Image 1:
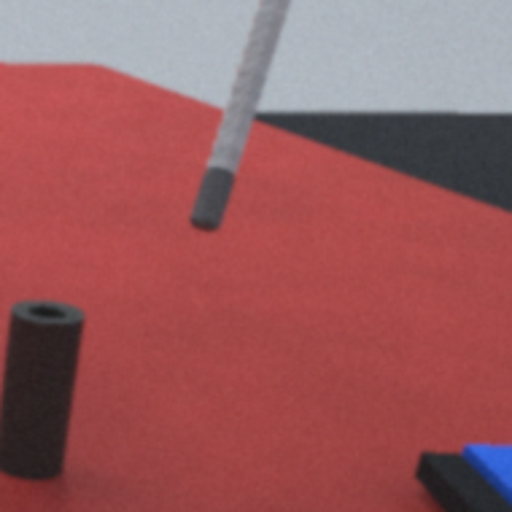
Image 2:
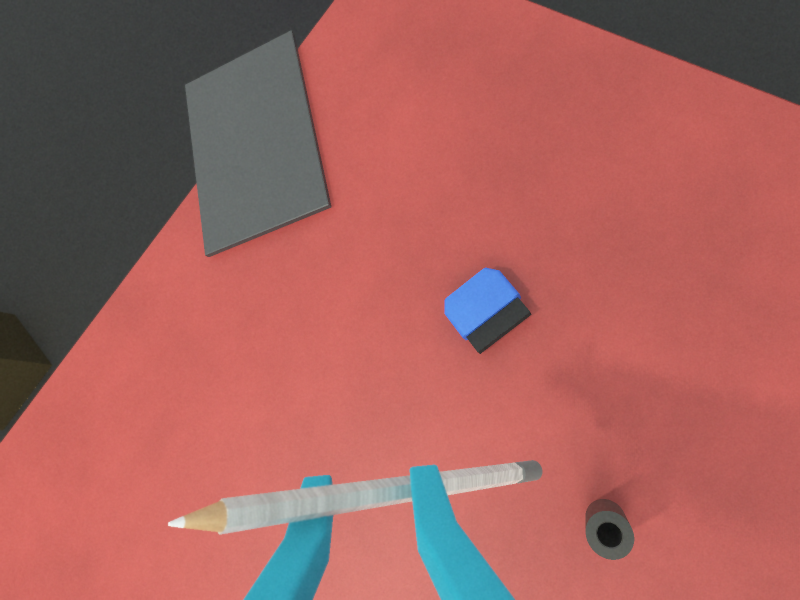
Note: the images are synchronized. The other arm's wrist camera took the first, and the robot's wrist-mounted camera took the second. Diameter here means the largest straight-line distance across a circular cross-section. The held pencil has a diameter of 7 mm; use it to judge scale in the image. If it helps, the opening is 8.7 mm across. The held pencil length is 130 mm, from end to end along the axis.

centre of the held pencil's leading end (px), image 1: (203, 228)
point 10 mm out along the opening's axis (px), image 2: (610, 540)
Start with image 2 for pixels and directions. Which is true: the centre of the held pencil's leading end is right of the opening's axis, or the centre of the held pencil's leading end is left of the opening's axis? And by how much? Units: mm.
24 mm left
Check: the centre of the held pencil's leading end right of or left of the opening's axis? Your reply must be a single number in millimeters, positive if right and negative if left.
-24
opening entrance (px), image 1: (47, 311)
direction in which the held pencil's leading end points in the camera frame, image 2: [0.72, 0.15, 0.68]
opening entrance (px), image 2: (609, 535)
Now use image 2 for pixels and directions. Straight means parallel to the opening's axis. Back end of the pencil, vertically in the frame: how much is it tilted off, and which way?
1.8°, down
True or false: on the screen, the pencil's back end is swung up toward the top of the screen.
False
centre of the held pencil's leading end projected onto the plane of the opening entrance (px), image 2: (539, 466)
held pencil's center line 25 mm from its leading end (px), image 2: (494, 476)
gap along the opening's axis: 19 mm
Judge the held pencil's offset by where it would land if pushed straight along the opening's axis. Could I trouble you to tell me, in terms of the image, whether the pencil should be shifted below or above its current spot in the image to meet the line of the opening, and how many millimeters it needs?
Below, 24 mm
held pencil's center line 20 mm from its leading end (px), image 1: (230, 141)
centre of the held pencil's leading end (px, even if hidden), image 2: (535, 470)
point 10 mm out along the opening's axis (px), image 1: (53, 268)
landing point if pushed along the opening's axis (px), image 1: (188, 311)
